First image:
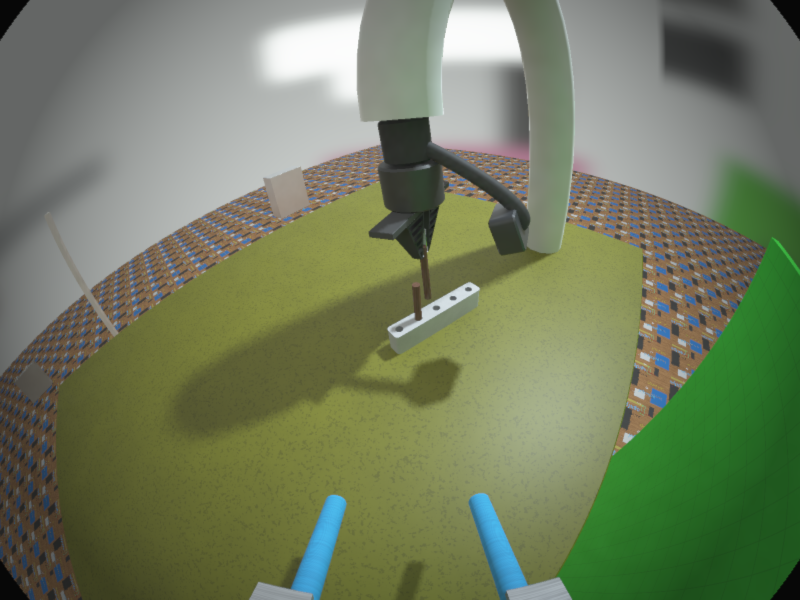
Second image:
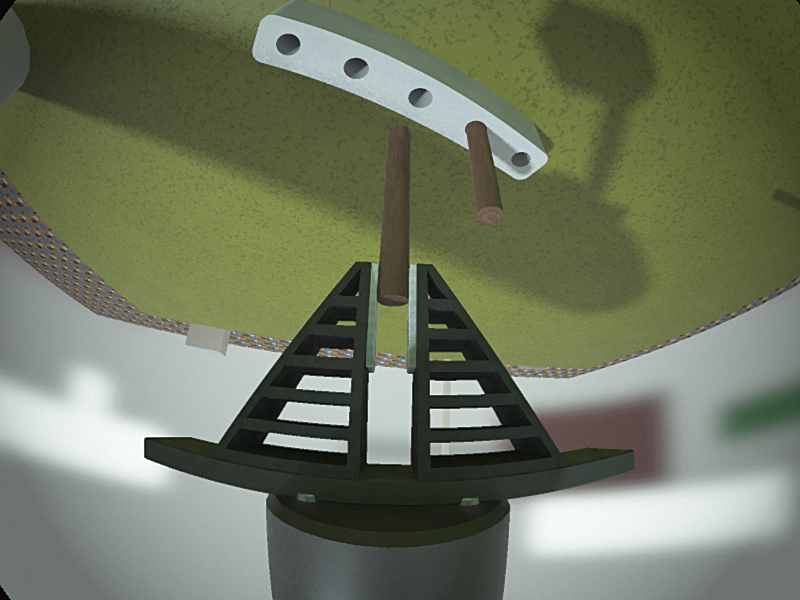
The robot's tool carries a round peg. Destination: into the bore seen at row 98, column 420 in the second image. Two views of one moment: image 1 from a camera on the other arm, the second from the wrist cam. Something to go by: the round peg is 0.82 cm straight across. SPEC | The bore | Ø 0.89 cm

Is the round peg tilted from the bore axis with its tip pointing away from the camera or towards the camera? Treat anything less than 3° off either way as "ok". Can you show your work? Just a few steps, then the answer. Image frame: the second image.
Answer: Tip at (399,133)
50 mm back along its center line: (395,242)
If it were straight, that would be at (389,238)
The difference has a component of 3.9 px away from the camera
At about 2.05 px/mm, that's 3.9 / 2.05 = 1.9 mm
Its tail end leans asin(1.9 / 50) = 2° that way, so its tip points towards the camera
Answer: ok
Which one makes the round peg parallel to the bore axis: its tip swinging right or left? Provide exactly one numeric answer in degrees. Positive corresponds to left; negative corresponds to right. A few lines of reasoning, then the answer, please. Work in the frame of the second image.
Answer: Tip at (399,133)
50 mm back along its center line: (395,242)
If it were straight, that would be at (389,238)
The difference has a component of 6.1 px right
At about 3.59 px/mm, that's 6.1 / 3.59 = 1.7 mm
Its tail end leans asin(1.7 / 50) = 2° that way, so its tip points left
Answer: -2
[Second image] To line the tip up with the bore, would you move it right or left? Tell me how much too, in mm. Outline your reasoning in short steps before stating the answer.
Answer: Tip at (399,133), bore at (420,98)
Gap along the axis ≈ 6.3 mm
Pushed straight in, it lands at (400,124)
Its miss has a component of 17.4 px left
Scale that way ≈ 2.66 px/mm
Offset = 17.4 / 2.66 = 6.5 mm
Answer: right, 6.5 mm
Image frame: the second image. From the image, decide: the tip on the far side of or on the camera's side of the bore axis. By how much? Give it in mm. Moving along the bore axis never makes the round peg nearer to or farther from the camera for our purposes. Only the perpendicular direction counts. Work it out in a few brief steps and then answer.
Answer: The second image: tip at (399,133), bore at (420,98)
The first image: tip at (428,297), bore at (436,307)
Let g be the gap along the axis, d the offset away from the second image's camera, and s the offset to the right in the second image
s ≈ -6.5 mm
In the second image it looks 14.0 mm out along the axis: 0.47 g + 0.88 d + 0.05 s = 14.0
In the first image it looks 12.1 mm out along the axis: 0.75 g + 0.26 d - 0.6 s = 12.1
Solving: g = 6.5 mm, d = 12.8 mm
Answer: far side, 12.8 mm
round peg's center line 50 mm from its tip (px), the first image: (424,260)
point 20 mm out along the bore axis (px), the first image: (436,294)
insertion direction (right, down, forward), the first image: [0.10, 0.77, 0.63]
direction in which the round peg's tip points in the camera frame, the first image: [0.14, 0.76, 0.64]
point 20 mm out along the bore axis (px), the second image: (419,126)
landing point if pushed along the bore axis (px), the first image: (428,301)
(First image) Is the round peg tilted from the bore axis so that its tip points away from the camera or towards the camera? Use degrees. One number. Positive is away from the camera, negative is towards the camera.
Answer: 1
